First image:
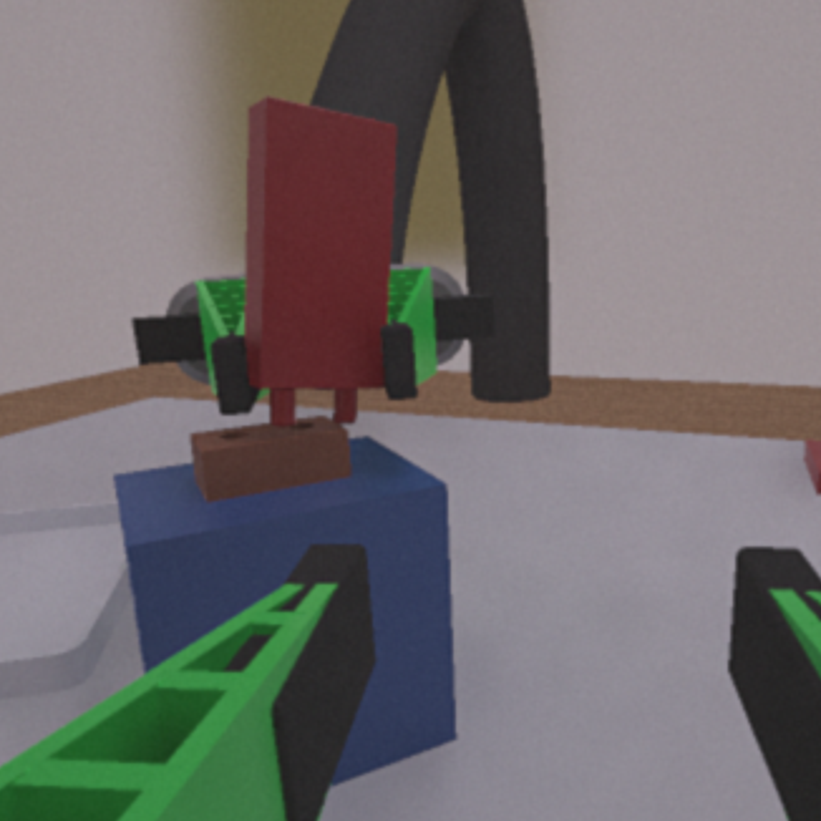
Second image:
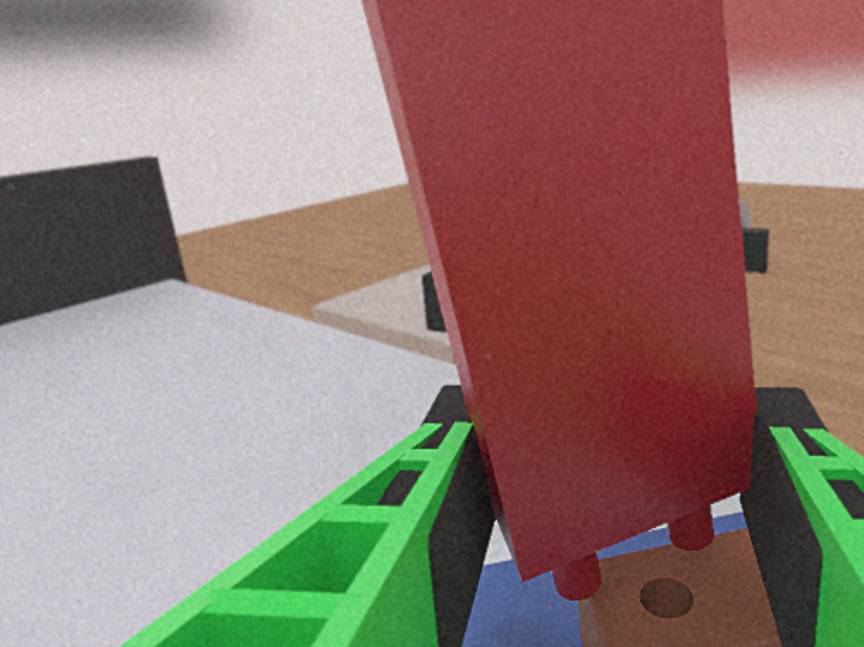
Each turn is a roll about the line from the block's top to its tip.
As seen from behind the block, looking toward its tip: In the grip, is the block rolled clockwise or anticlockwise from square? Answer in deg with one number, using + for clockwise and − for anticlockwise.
-24

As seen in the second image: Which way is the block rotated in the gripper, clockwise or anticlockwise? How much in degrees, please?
anticlockwise, 24°

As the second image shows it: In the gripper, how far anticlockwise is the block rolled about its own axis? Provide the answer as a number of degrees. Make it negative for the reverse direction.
24

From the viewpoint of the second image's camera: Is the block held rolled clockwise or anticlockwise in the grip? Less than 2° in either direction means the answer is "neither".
anticlockwise
